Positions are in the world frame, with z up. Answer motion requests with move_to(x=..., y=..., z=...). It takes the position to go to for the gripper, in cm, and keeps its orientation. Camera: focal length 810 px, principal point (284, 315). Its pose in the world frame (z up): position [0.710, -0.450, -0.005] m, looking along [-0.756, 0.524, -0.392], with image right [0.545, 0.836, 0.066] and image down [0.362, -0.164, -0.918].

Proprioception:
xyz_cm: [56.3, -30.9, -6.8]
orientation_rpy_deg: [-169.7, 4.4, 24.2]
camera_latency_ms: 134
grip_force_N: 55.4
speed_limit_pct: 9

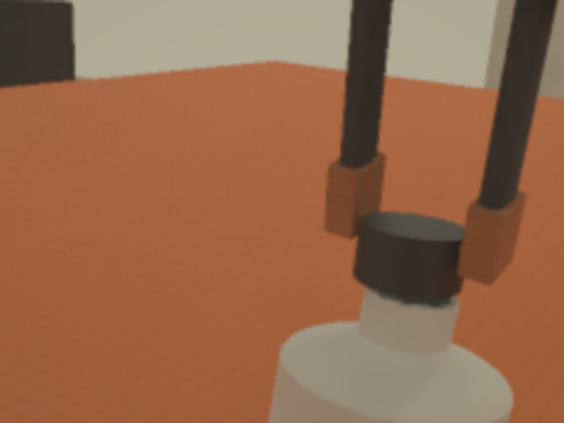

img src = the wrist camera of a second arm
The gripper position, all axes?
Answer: [56.3, -30.9, -6.8]

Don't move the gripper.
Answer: move_to(x=56.3, y=-30.9, z=-6.8)
